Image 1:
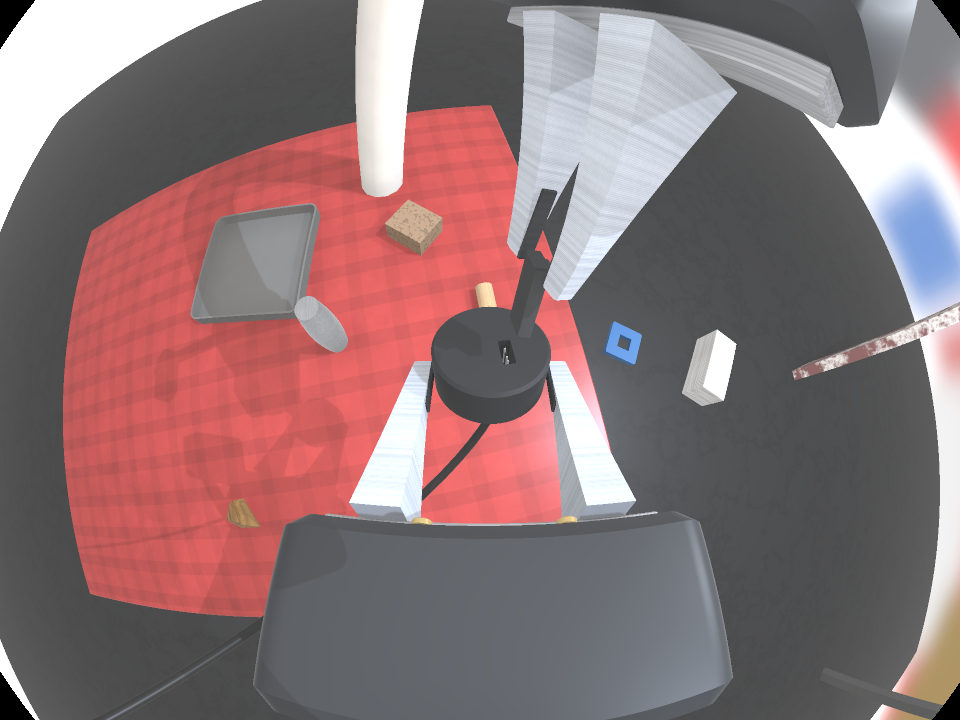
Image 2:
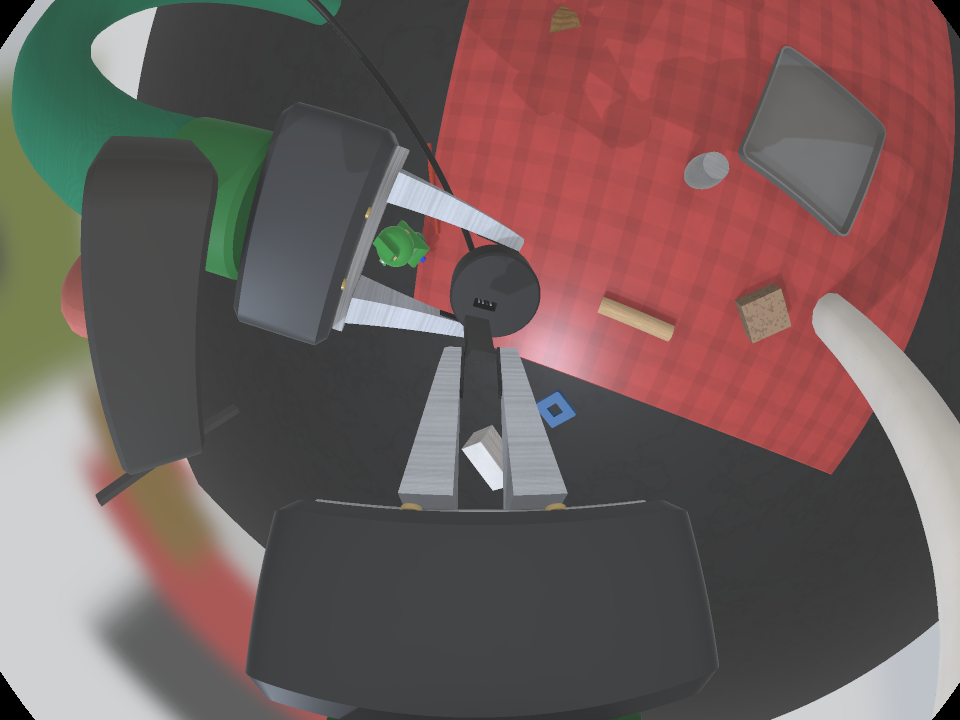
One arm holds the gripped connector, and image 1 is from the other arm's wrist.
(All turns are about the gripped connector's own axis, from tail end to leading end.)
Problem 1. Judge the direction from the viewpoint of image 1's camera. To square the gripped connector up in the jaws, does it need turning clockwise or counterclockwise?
Counterclockwise

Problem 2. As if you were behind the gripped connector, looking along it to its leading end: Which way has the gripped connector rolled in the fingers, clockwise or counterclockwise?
Clockwise
